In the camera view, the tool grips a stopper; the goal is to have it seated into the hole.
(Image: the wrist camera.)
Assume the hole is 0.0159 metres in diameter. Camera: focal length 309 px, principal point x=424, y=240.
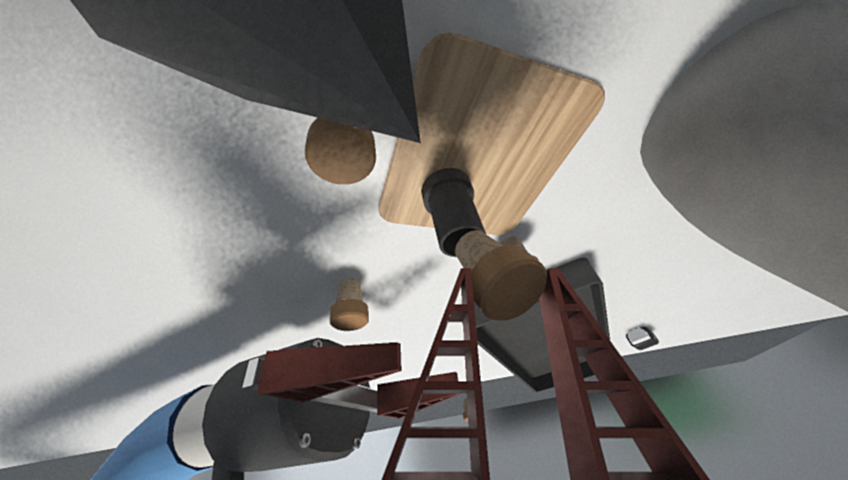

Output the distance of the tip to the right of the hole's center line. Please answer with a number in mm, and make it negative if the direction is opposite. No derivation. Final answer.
+2.5

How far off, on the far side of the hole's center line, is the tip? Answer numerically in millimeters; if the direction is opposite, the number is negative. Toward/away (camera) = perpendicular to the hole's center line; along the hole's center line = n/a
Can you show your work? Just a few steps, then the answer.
Tip at x=472, y=247, hole at x=463, y=242
Gap along the axis ≈ 9.7 mm
Pushed straight in, it lands at x=465, y=226
Its miss has a component of 14.8 px nearer to the camera
Scale that way ≈ 1.75 px/mm
Offset = 14.8 / 1.75 = 8.5 mm
Answer: -8.5

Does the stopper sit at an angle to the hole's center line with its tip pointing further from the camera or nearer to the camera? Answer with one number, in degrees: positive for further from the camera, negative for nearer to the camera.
+12

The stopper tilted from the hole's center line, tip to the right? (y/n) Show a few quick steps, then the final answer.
Tip at x=472, y=247
20 mm back along its center line: x=506, y=282
If it were straight, that would be at x=489, y=298
The difference has a component of 20.2 px to the right
At about 3.53 px/mm, that's 20.2 / 3.53 = 5.7 mm
Its back end leans asin(5.7 / 20) = 17° that way, so its tip points to the left
Answer: no
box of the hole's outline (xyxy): [442, 227, 483, 255]
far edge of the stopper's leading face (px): x=477, y=259
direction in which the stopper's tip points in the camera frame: [-0.35, -0.48, 0.80]
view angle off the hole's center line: 51 degrees
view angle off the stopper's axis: 43 degrees
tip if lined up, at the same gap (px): x=469, y=262
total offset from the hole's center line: 8.8 mm
